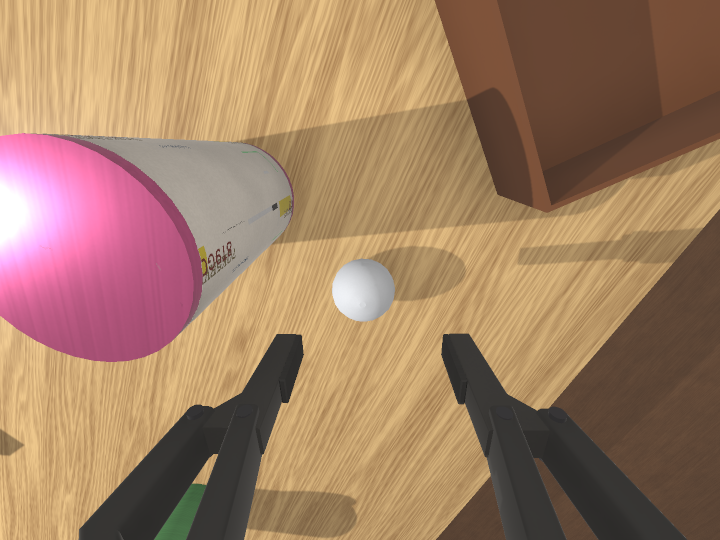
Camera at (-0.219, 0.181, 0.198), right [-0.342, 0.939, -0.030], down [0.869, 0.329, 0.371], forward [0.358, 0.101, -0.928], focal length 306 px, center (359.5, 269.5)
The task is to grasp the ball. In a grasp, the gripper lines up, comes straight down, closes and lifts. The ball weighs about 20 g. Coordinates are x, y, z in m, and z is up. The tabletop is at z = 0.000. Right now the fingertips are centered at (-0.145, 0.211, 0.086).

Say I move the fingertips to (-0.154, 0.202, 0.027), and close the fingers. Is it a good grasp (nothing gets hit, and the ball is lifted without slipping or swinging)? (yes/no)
no

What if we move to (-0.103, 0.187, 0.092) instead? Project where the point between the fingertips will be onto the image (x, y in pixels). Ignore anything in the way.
(291, 407)

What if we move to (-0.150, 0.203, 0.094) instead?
(359, 340)
